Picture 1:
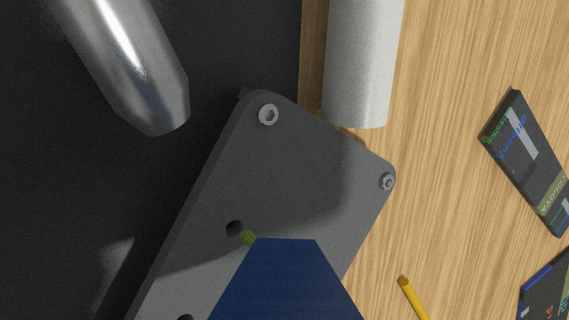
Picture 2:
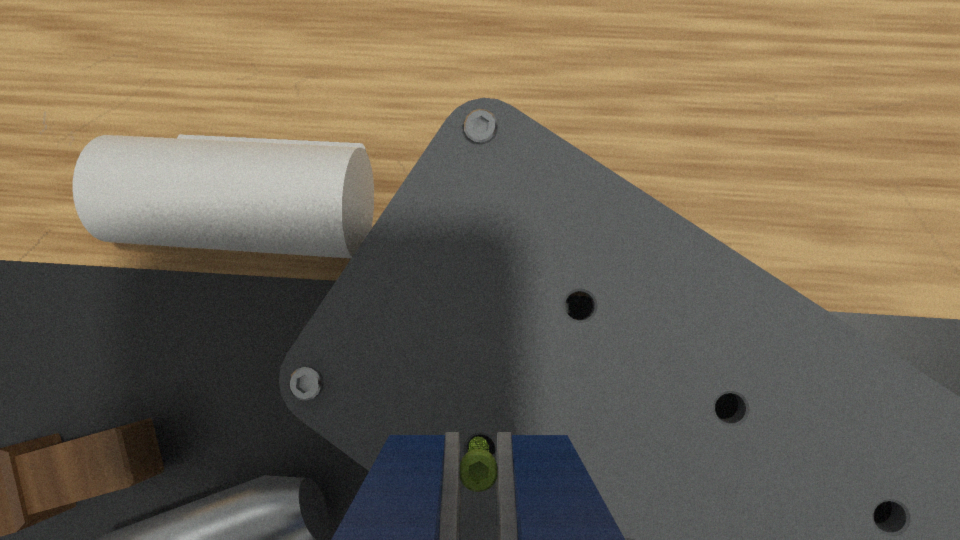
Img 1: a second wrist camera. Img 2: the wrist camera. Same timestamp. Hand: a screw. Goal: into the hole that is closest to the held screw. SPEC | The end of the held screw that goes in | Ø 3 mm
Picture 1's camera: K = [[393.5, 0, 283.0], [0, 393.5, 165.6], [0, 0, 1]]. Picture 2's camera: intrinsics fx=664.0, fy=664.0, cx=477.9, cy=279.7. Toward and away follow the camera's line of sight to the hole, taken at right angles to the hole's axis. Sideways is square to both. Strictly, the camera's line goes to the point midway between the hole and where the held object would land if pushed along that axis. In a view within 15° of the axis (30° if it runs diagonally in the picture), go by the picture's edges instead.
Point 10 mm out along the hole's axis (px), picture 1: (253, 249)
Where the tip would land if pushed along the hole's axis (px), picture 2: (480, 441)

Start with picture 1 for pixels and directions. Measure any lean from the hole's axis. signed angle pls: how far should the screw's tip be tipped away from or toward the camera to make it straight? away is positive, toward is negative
+7°
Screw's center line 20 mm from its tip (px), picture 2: (478, 471)
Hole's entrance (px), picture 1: (234, 229)
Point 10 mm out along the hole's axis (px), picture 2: (473, 465)

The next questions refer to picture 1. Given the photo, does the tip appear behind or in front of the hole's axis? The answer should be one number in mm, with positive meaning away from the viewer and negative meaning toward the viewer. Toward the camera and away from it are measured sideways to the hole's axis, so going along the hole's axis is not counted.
0.7

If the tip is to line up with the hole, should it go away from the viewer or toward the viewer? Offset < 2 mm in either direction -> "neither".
neither
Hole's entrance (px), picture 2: (480, 449)
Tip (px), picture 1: (245, 234)
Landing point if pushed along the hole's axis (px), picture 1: (239, 227)
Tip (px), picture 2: (478, 446)
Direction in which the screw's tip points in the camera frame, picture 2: [0.00, 0.10, 1.00]

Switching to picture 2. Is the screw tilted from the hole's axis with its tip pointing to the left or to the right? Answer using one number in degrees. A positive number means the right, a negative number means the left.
-6

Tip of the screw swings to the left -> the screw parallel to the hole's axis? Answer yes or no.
No

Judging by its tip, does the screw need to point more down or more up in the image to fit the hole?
up

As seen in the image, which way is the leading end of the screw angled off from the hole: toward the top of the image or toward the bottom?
bottom
